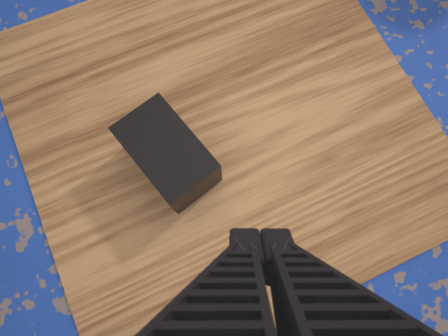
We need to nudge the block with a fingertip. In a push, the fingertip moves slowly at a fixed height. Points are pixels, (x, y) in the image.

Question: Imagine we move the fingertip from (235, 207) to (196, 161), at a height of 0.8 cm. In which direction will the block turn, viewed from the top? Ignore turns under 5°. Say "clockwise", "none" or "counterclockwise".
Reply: counterclockwise
